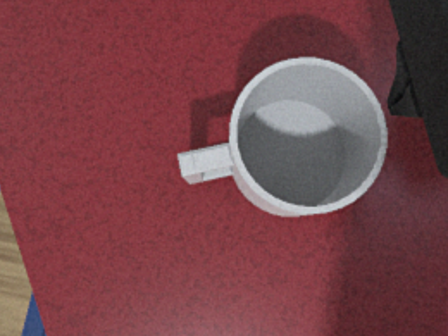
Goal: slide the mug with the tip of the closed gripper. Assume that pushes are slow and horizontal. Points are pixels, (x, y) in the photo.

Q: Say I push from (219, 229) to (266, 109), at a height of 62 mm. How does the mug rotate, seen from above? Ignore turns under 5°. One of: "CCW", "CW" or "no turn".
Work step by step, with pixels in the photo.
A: In the photo, it goes mostly up.
The center of mass is at (286, 149). Projected to the push's height, it's at (289, 145).
The push's line passes left of the center of mass.
Pushing up, left of the center of mass, turns it clockwise.
Answer: CW
